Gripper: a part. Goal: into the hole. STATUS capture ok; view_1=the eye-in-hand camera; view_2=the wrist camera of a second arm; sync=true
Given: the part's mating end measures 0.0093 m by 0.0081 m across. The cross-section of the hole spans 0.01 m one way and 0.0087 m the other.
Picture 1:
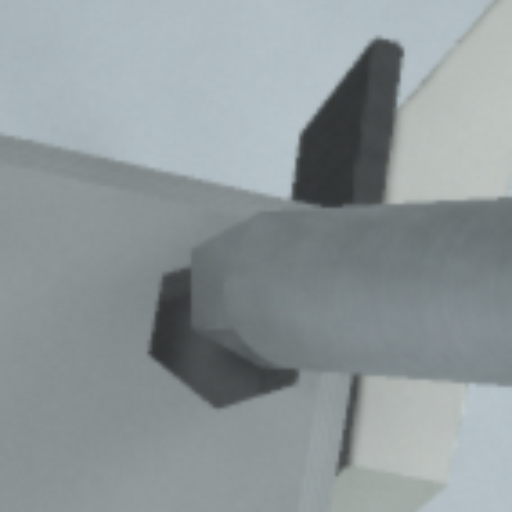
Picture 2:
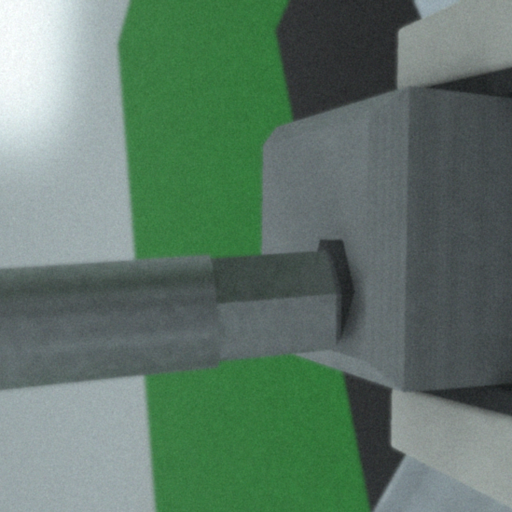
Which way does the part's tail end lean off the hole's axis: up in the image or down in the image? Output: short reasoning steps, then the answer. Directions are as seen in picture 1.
Tip at [258, 289]
30 mm back along its center line: [420, 291]
If it were straight, that would be at [397, 168]
The difference has a component of 114.7 px down in the image
At about 18.36 px/mm, that's 114.7 / 18.36 = 6.2 mm
Its tail end leans asin(6.2 / 30) = 12° that way, so its tip points up in the image
Answer: down
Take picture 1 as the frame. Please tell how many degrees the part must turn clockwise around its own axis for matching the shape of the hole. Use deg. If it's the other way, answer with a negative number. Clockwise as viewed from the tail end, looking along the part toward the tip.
12
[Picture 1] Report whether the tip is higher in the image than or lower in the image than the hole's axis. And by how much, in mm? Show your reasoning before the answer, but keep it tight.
Tip at [258, 289], hole at [230, 329]
Gap along the axis ≈ 1.0 mm
Pushed straight in, it lands at [254, 292]
Its miss has a component of 39.8 px up in the image
Scale that way ≈ 16.11 px/mm
Offset = 39.8 / 16.11 = 2.5 mm
Answer: higher, 2.5 mm
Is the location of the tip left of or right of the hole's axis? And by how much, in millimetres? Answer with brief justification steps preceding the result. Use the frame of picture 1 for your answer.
Tip at [258, 289], hole at [230, 329]
Gap along the axis ≈ 1.0 mm
Pushed straight in, it lands at [254, 292]
Its miss has a component of 20.8 px right
Scale that way ≈ 17.37 px/mm
Offset = 20.8 / 17.37 = 1.2 mm
Answer: right, 1.2 mm
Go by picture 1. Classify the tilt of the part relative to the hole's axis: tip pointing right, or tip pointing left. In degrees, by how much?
left, 3°
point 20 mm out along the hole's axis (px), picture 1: [316, 256]
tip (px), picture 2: [331, 301]
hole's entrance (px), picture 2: [330, 287]
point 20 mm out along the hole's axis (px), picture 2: [94, 291]
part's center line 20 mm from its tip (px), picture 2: [83, 322]
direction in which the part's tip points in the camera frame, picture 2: [0.95, -0.07, 0.30]
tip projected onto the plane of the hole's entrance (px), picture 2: [342, 300]
